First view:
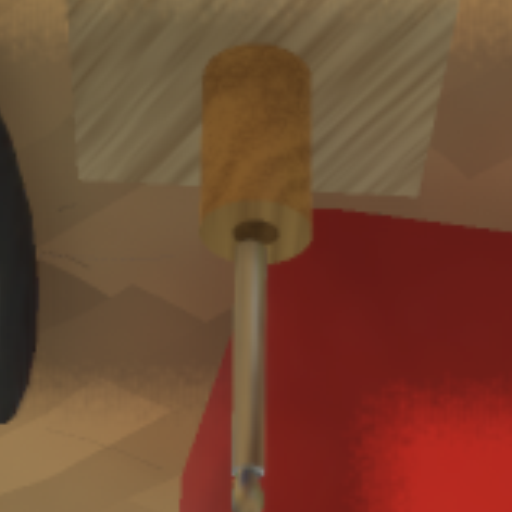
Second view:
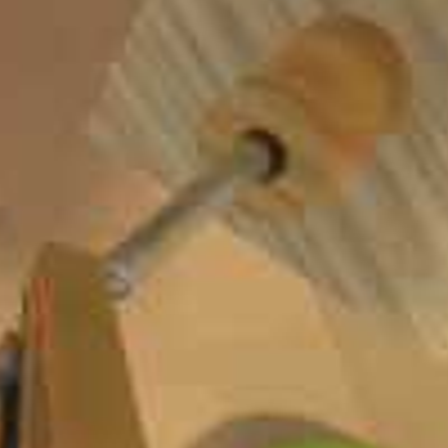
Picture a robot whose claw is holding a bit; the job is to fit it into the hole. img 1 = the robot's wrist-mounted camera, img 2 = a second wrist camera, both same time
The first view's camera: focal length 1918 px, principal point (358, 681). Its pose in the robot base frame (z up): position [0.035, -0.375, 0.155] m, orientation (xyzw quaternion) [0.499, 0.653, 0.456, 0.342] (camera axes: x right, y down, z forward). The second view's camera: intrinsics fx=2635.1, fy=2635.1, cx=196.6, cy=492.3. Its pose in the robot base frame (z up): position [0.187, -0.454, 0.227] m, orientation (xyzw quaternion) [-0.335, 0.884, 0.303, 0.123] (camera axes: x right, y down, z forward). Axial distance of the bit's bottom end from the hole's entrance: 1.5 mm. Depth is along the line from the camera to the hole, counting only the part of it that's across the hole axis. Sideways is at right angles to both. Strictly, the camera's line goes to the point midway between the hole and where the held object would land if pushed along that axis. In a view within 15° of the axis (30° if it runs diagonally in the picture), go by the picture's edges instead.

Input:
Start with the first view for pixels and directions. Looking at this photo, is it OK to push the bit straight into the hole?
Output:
Yes. It's lined up and straight, so push it straight in.
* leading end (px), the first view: (250, 246)
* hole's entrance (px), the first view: (255, 233)
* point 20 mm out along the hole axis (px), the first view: (253, 401)
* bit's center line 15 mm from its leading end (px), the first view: (249, 372)
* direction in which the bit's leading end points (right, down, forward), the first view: [-0.01, -0.94, 0.35]
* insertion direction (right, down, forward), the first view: [-0.01, -0.94, 0.35]
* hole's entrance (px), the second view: (260, 155)
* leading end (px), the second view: (253, 155)
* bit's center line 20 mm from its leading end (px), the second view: (147, 247)
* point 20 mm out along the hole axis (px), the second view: (157, 247)
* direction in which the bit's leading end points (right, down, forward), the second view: [0.42, -0.45, 0.79]
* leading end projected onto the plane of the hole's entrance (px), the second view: (260, 149)
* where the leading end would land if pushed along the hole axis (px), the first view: (251, 234)
